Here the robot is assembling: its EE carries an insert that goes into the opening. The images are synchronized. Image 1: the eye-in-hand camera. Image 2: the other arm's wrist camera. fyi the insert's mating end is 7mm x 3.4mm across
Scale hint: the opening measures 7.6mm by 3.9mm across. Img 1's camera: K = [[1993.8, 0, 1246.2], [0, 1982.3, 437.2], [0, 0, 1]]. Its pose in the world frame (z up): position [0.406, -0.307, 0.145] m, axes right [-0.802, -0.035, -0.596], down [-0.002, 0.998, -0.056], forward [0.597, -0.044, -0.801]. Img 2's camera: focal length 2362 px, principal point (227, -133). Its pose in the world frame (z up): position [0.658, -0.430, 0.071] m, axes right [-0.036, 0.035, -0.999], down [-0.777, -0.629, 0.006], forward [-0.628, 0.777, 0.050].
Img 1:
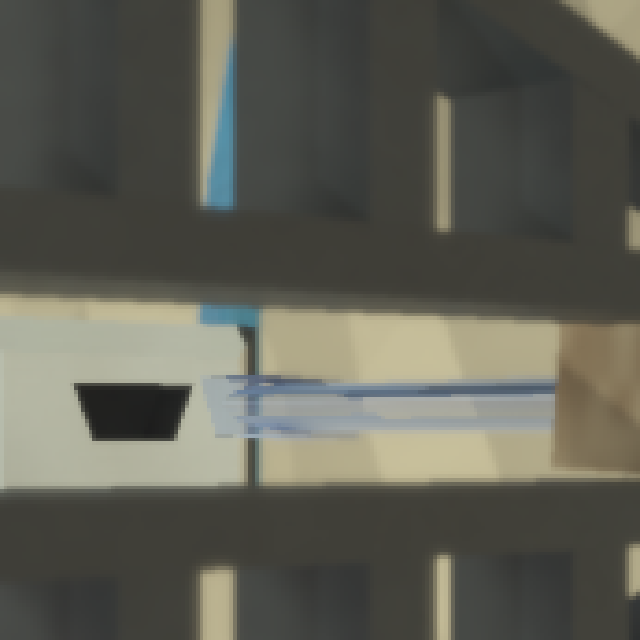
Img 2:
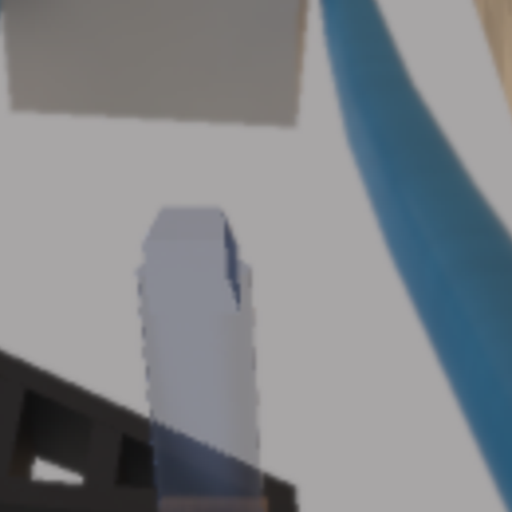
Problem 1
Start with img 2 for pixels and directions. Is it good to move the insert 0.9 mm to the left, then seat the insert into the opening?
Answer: No. Twist the insert 3.7° anticlockwise, as seen from its tail end. Then make that move, and slide it straight in.
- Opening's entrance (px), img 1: (134, 412)
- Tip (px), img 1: (253, 409)
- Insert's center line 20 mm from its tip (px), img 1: (435, 406)
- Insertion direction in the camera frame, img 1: [-0.79, 0.00, 0.62]
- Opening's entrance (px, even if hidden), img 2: (172, 82)
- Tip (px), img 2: (190, 223)
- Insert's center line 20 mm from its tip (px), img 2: (202, 397)
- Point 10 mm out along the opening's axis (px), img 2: (176, 181)
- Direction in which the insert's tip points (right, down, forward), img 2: [-0.04, -0.78, -0.63]
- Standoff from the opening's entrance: 14.3 mm
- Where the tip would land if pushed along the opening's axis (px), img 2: (186, 83)
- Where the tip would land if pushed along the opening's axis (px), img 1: (149, 411)
